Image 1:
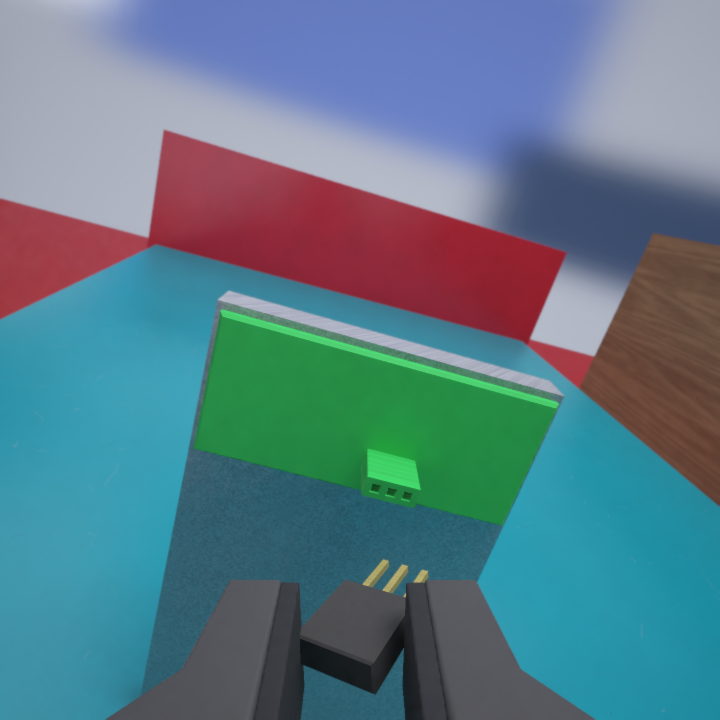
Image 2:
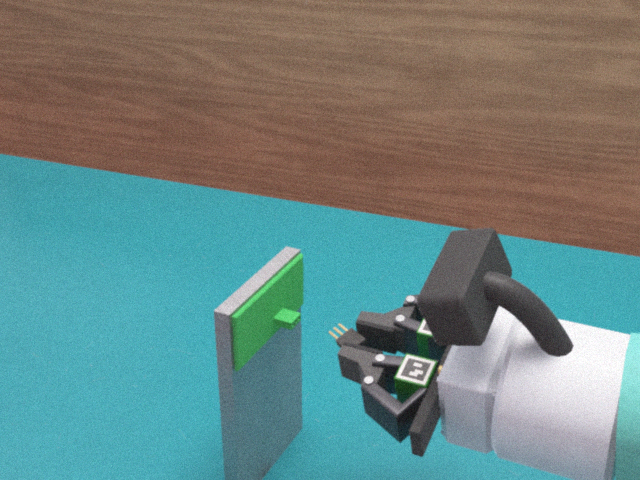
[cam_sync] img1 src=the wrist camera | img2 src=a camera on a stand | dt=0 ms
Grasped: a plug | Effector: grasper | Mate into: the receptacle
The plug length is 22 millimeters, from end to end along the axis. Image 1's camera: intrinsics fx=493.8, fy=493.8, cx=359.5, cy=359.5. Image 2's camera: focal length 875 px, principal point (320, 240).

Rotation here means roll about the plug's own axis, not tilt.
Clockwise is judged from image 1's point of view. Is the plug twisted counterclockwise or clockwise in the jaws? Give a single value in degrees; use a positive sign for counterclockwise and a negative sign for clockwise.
+4
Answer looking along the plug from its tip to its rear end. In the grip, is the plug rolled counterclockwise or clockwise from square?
Clockwise
